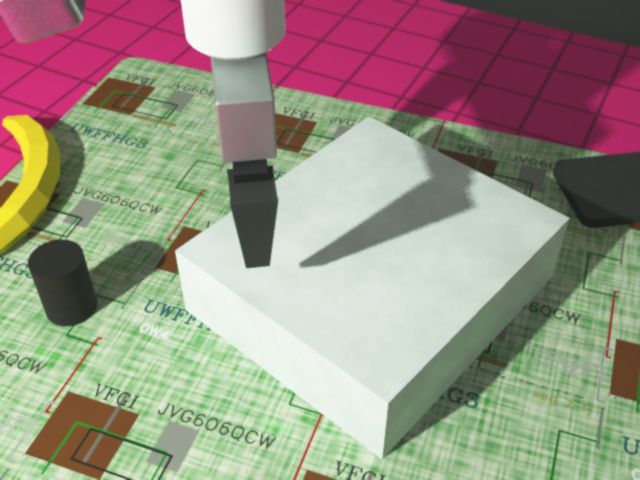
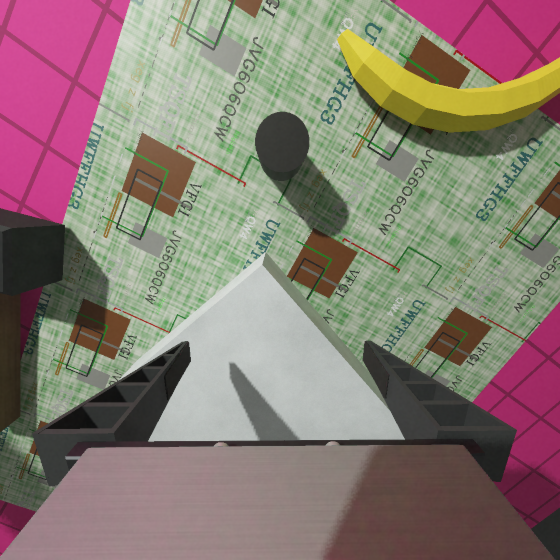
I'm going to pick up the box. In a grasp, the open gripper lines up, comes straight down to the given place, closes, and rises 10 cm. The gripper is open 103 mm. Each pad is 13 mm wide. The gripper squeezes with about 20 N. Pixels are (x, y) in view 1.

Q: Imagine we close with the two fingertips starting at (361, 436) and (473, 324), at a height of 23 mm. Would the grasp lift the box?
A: No
